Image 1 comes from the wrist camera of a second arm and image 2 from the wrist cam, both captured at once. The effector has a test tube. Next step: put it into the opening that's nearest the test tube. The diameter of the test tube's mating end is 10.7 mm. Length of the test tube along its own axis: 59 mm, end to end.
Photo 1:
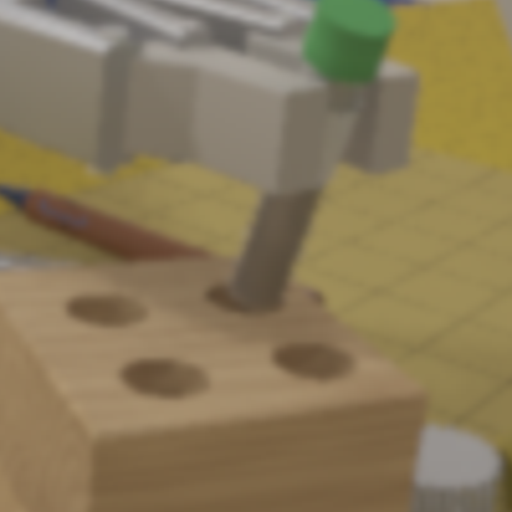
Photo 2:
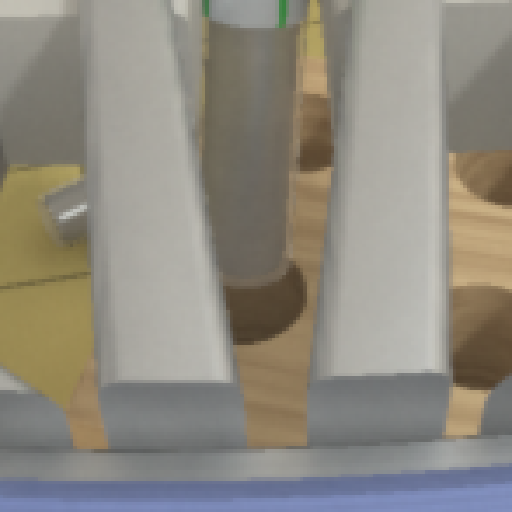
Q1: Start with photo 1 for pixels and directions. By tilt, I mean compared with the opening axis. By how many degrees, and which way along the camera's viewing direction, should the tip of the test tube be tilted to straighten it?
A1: 18° toward the camera
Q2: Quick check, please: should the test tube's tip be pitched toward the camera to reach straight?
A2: Yes
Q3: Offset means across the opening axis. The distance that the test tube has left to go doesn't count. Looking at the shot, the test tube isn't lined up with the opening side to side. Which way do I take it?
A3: Left
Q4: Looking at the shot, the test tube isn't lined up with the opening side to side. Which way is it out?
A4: Right
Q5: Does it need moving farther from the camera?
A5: Yes.
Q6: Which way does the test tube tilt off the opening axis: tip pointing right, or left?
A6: left
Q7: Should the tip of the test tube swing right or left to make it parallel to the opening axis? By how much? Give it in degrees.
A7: 10 degrees right
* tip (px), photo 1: (255, 293)
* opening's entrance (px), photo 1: (246, 298)
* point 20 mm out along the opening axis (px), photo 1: (258, 191)
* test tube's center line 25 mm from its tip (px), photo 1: (296, 183)
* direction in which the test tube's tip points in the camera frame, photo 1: [-0.23, 0.86, 0.45]
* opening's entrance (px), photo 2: (240, 292)
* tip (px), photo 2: (241, 265)
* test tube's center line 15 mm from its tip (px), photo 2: (247, 138)
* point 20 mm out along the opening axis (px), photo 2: (232, 162)
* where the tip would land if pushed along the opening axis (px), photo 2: (241, 276)
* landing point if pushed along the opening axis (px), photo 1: (254, 303)
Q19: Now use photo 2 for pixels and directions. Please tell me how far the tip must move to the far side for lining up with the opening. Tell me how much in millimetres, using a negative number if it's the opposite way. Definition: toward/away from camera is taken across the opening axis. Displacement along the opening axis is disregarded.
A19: -2
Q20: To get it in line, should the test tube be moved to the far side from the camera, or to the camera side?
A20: To the camera side, 2 mm.
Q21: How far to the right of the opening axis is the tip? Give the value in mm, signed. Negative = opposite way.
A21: 0
